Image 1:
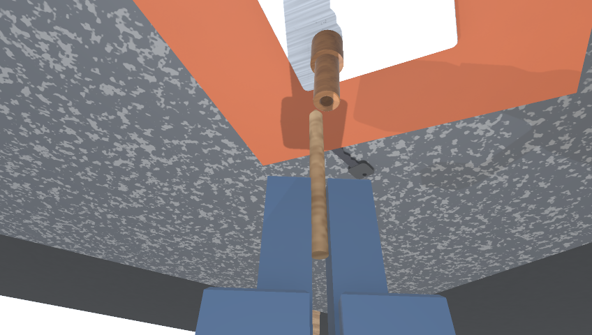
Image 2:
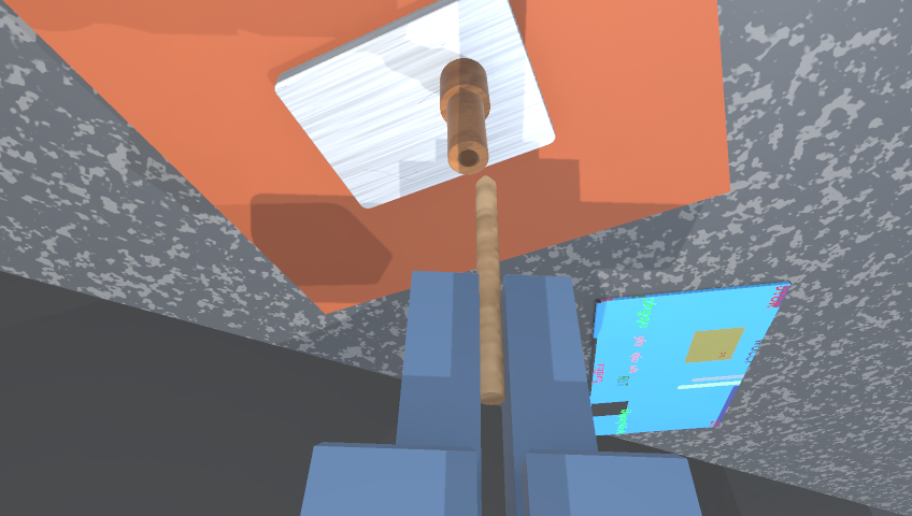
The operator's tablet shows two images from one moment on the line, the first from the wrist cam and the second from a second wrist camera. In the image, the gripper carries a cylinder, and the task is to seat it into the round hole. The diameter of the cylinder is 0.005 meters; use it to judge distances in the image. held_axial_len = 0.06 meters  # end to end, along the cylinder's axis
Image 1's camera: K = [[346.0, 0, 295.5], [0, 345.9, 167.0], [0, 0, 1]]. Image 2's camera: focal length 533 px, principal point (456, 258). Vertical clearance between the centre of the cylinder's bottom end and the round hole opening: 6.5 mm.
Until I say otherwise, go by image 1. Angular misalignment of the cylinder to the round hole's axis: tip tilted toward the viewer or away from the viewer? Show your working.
If it were straight, the cylinder would be seen about 42° from end-on
It's seen about 40° from end-on
Its tail end leans 42 - 40 = 2° toward the viewer, so its tip points away from the viewer
=> away
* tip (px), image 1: (315, 110)
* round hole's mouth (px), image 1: (326, 101)
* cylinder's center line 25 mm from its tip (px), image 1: (317, 159)
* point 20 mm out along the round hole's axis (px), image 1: (326, 138)
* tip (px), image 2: (485, 177)
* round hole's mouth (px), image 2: (468, 159)
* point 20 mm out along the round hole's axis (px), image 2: (471, 211)
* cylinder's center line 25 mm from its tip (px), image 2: (487, 252)
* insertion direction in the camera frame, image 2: [-0.02, -0.73, 0.68]
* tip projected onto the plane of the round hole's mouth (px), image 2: (484, 161)
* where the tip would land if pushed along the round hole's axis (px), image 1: (316, 99)
